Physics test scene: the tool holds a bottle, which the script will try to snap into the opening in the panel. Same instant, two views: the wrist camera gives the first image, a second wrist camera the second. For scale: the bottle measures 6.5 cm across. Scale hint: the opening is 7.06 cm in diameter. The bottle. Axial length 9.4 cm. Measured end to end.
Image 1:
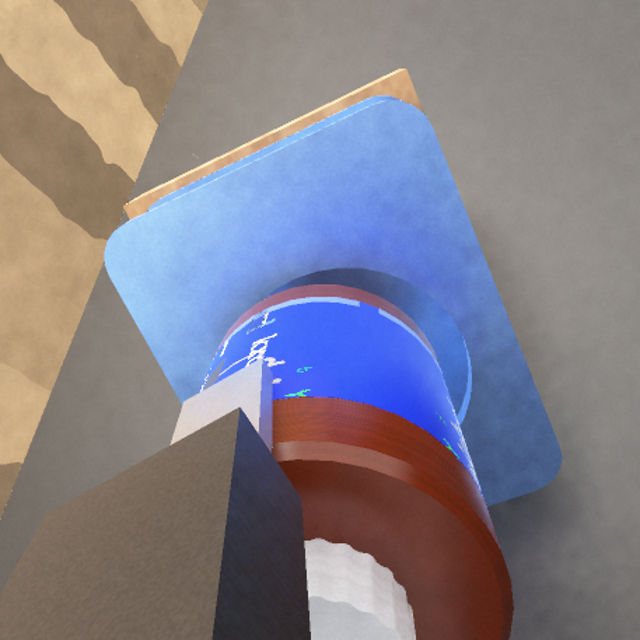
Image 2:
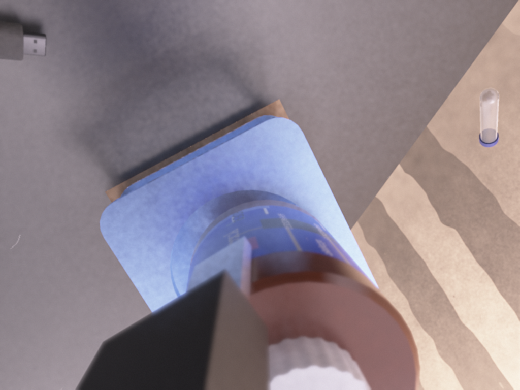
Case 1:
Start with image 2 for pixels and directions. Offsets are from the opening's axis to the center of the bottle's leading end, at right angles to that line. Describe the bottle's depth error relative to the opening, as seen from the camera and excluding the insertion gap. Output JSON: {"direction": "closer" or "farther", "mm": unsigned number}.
{"direction": "farther", "mm": 1.5}

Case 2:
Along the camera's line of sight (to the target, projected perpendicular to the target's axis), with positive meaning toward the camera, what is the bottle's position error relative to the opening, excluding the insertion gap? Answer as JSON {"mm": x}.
{"mm": -1.5}
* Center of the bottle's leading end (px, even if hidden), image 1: (324, 391)
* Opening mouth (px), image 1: (347, 384)
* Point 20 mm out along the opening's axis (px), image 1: (348, 418)
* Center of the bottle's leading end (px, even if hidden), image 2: (264, 270)
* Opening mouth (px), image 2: (249, 266)
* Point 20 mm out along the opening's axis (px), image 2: (252, 284)
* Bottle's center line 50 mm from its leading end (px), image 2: (281, 328)
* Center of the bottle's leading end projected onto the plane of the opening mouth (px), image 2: (263, 265)
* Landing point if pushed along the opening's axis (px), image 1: (325, 382)
